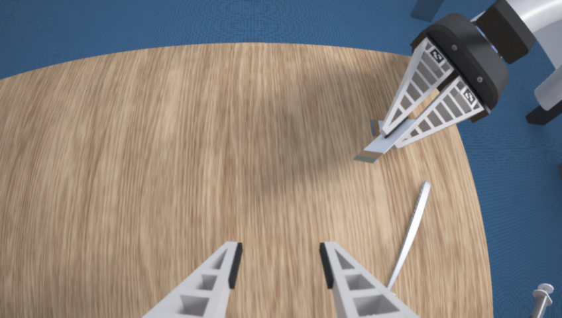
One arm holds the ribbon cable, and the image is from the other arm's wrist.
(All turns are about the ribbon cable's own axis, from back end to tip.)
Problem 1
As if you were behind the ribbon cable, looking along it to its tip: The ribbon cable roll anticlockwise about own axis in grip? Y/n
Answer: yes
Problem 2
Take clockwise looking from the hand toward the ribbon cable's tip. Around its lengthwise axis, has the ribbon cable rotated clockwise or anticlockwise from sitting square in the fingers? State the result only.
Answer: anticlockwise
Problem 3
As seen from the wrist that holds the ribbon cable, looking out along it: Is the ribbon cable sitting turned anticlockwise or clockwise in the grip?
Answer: anticlockwise
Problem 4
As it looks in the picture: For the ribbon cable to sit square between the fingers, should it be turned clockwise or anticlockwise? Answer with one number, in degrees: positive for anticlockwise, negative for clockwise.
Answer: 26
